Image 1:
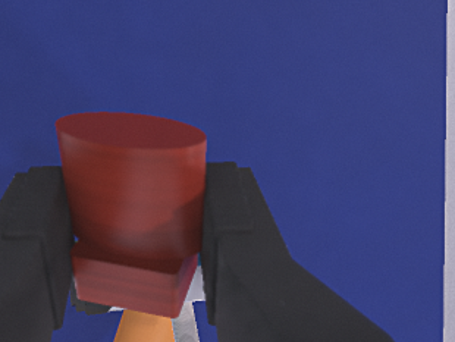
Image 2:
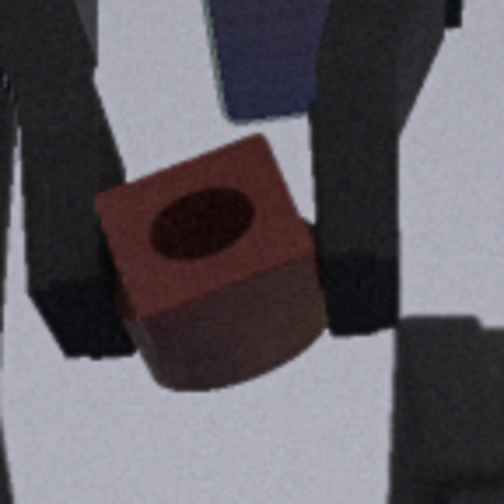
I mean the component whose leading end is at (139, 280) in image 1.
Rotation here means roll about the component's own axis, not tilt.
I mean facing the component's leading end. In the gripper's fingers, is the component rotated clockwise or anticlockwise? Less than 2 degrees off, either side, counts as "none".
Anticlockwise
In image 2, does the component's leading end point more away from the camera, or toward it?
Toward
